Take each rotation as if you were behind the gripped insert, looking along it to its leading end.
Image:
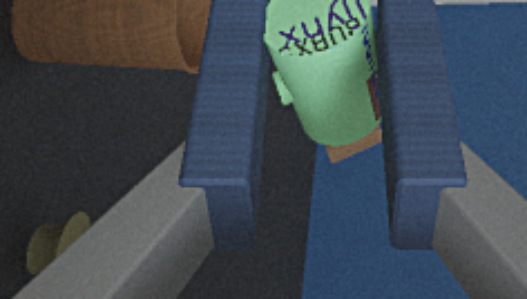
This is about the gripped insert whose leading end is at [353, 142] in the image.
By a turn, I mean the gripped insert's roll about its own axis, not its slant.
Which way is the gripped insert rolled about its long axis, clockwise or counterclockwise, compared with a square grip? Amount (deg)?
Counterclockwise, 19 degrees

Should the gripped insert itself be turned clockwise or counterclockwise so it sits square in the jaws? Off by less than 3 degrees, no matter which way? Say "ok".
Clockwise
